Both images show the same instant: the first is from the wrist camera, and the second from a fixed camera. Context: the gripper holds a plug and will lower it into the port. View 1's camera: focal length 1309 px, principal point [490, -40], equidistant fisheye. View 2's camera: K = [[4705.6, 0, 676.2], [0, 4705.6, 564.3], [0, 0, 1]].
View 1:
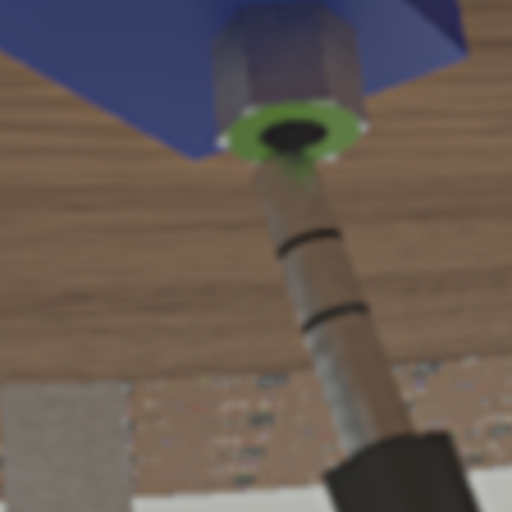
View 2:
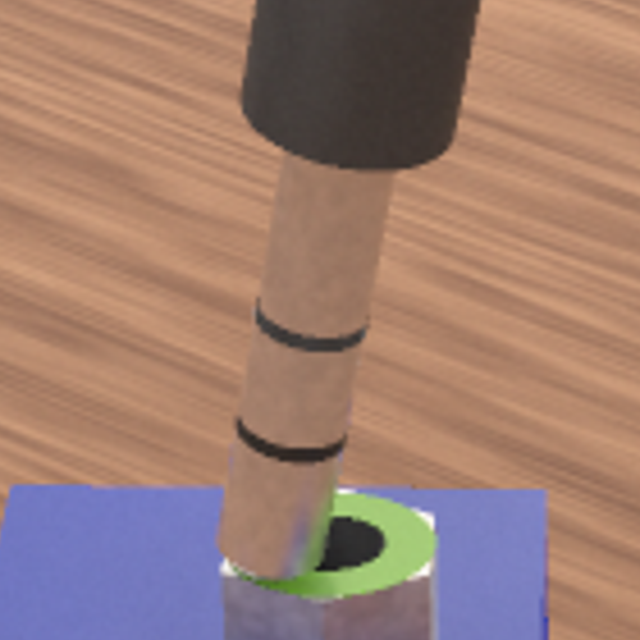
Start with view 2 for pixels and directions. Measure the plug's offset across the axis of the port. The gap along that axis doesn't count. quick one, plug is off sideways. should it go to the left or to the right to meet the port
to the right

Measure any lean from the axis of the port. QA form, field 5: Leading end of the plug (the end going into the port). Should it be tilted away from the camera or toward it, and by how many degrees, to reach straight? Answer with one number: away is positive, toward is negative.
-6°

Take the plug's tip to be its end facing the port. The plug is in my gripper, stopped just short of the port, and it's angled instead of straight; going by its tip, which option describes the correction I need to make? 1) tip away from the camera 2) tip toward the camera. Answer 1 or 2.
2

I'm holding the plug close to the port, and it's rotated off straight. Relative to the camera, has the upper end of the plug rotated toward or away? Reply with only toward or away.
toward

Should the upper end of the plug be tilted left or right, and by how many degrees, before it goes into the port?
Left, 10 degrees

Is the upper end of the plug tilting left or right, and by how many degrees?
Right, 10 degrees

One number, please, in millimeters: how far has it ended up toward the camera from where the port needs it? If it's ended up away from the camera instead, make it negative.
+3 mm
